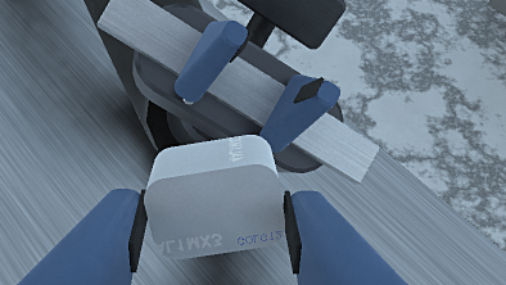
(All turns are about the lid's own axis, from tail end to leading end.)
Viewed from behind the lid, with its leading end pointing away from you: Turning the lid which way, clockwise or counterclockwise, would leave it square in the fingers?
clockwise
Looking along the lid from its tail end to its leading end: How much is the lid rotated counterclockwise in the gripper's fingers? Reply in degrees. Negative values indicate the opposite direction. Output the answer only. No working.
10
